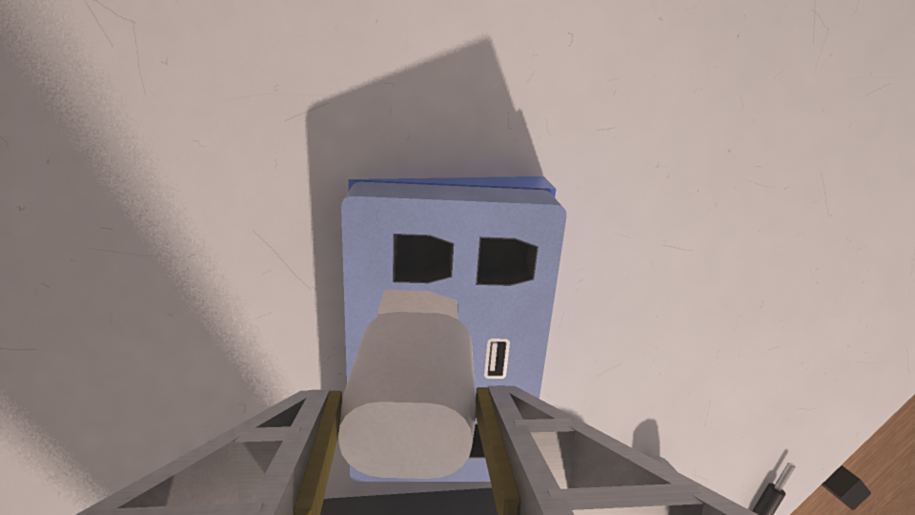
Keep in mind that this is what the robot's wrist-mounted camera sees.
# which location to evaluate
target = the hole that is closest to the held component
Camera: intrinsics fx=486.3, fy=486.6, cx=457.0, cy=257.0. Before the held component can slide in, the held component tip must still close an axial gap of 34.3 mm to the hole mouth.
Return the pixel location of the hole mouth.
(423, 259)

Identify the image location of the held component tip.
(421, 318)

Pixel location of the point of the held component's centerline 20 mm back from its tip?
(413, 376)

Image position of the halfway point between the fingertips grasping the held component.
(409, 401)

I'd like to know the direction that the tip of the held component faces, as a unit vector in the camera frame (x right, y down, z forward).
[-0.01, -0.38, 0.93]

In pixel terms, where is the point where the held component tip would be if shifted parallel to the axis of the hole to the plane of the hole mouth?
(423, 255)

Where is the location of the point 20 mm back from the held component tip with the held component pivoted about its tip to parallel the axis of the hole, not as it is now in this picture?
(419, 376)

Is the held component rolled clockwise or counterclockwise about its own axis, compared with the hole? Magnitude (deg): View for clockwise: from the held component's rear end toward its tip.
1 degree counterclockwise

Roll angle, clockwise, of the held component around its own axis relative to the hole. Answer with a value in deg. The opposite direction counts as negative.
-1

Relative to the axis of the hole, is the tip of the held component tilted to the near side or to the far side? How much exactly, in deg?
0 degrees

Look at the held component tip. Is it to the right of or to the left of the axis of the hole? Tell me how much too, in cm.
0.0 cm

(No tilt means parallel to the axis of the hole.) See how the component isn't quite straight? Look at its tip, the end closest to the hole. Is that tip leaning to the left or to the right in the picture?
Right

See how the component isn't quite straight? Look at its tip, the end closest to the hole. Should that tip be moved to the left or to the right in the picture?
Left

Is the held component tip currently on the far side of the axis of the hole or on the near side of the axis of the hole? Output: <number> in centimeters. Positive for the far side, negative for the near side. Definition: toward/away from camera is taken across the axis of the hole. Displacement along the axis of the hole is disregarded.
-0.1

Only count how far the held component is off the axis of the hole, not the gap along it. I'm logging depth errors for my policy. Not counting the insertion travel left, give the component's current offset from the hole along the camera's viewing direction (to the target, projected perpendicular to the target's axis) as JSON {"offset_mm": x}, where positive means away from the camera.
{"offset_mm": -1}
